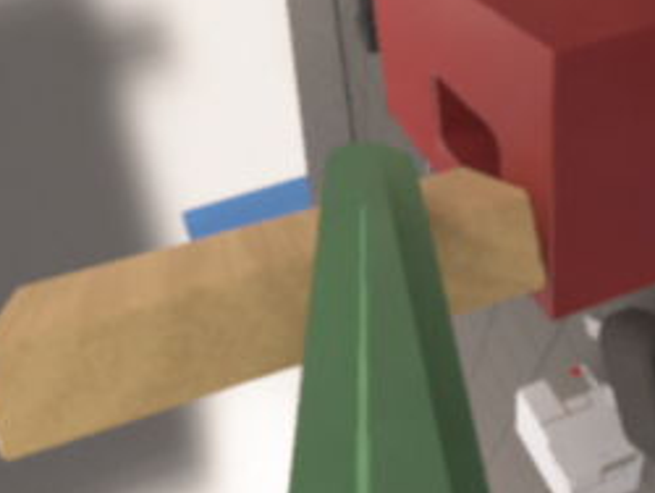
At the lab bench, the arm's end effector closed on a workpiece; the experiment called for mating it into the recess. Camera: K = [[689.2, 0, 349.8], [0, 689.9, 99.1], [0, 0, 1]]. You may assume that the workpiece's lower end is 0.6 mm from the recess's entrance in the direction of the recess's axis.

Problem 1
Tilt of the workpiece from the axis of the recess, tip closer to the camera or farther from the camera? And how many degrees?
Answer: Farther, 1°
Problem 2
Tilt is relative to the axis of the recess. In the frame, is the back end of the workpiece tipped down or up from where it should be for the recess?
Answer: up
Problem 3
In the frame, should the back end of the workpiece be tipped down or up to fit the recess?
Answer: down
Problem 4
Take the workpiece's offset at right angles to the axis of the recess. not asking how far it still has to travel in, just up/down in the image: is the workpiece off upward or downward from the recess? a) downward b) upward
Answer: a
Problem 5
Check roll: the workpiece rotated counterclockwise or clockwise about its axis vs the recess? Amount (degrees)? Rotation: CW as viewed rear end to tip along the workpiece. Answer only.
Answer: Counterclockwise, 23°
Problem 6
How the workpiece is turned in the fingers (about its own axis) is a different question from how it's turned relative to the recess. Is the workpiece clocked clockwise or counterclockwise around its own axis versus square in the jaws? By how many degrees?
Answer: Counterclockwise, 23°
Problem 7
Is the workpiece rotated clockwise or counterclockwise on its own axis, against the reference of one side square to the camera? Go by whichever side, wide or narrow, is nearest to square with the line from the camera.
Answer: Clockwise
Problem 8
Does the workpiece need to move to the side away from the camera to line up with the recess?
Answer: Yes
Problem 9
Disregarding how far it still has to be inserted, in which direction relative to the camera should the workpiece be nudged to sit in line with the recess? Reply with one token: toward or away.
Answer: away
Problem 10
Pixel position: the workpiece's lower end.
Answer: (501, 221)
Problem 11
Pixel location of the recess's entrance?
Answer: (462, 141)
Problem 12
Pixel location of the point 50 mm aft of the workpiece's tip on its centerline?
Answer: (235, 299)
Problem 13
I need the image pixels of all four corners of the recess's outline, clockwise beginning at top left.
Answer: (429, 72), (496, 139), (499, 220), (436, 143)
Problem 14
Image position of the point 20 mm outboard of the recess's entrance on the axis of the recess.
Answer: (368, 170)
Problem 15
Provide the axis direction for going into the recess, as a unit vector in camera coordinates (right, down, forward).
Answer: [0.94, -0.26, 0.20]
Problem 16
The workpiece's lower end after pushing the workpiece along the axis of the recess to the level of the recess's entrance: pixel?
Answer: (505, 220)
